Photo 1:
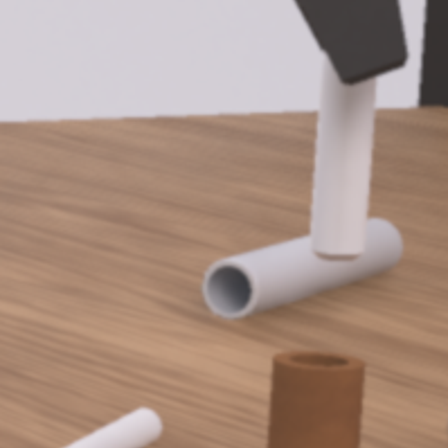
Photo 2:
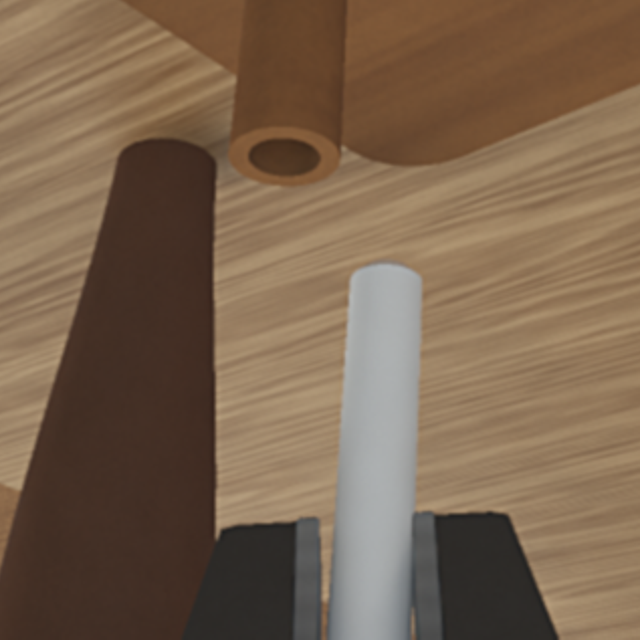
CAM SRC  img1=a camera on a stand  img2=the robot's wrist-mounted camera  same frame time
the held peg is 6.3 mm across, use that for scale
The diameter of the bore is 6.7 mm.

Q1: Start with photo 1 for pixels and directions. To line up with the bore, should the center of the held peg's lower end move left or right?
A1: Left
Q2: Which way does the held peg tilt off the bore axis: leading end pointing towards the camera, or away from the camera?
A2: Away
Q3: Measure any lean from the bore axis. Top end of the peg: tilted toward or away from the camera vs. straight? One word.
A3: toward
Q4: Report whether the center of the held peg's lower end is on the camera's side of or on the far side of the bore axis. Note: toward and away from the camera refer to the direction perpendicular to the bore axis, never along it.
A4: Far side
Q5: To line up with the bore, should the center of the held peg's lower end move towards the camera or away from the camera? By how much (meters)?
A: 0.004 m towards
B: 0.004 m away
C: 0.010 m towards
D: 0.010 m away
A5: C
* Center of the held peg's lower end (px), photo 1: x=336, y=258
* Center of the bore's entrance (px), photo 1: x=319, y=360
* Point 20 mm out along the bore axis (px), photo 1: x=330, y=186
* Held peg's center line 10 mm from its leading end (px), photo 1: x=342, y=173
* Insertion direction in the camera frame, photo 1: [-0.02, 0.98, 0.19]
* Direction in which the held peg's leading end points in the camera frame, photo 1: [-0.01, 0.98, 0.22]
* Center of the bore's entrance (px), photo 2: x=284, y=157
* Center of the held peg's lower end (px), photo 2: x=387, y=270
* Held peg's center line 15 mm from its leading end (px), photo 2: x=378, y=443
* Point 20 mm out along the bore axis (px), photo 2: x=268, y=369
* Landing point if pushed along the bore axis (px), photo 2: x=388, y=167
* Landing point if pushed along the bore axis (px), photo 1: x=330, y=345
